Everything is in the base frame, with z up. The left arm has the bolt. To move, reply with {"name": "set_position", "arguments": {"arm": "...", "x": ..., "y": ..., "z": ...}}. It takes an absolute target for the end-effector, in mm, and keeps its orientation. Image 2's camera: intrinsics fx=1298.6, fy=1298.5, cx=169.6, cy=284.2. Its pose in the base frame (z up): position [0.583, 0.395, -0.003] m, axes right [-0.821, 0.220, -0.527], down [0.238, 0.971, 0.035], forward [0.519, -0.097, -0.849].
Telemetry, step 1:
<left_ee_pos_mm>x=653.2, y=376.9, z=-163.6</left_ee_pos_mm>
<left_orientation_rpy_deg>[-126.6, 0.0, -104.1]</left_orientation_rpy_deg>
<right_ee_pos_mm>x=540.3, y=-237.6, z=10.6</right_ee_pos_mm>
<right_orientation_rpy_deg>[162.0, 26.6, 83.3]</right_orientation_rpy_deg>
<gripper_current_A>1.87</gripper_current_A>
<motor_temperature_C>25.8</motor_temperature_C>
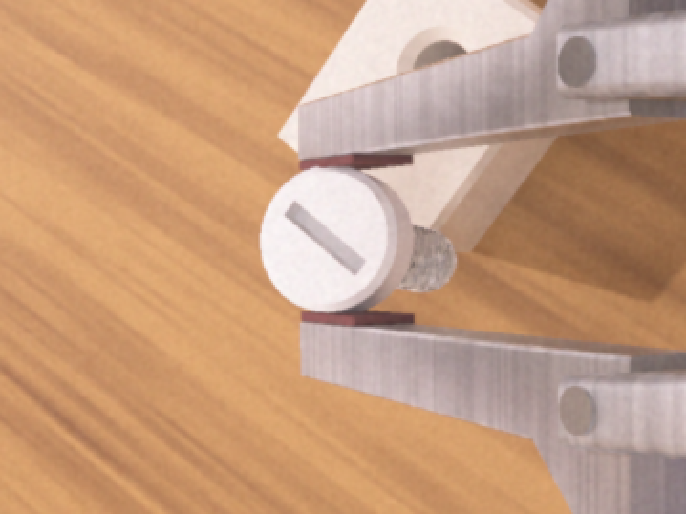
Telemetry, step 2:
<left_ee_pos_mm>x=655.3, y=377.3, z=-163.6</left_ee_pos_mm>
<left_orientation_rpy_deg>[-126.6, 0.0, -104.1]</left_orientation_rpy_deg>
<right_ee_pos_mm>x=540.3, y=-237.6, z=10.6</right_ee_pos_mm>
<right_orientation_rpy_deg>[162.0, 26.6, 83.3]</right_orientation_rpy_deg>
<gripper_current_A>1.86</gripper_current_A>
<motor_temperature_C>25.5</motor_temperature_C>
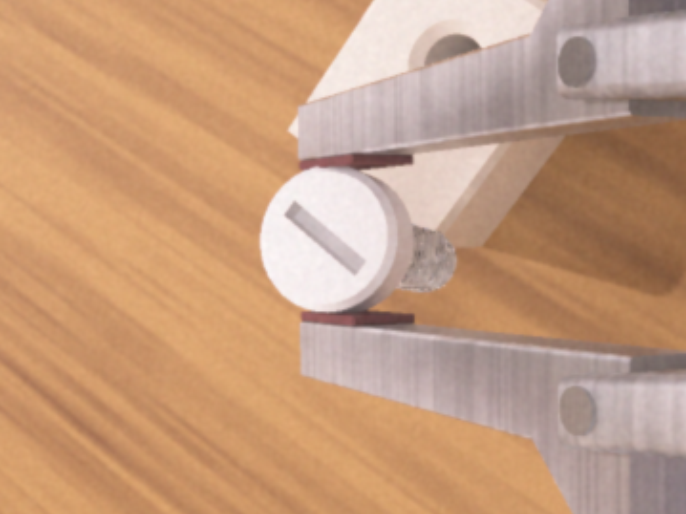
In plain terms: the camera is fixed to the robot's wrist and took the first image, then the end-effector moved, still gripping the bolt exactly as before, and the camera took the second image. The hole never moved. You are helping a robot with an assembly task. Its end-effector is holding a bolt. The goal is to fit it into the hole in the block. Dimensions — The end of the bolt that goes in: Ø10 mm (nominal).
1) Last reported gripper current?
1.86 A
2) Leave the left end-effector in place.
{"name": "set_position", "arguments": {"arm": "left", "x": 655.3, "y": 377.3, "z": -163.6}}
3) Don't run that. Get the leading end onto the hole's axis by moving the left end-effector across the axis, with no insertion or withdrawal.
{"name": "set_position", "arguments": {"arm": "left", "x": 646.3, "y": 347.5, "z": -163.6}}
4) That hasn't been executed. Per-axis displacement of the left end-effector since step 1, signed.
x=2.1, y=0.4, z=0.0
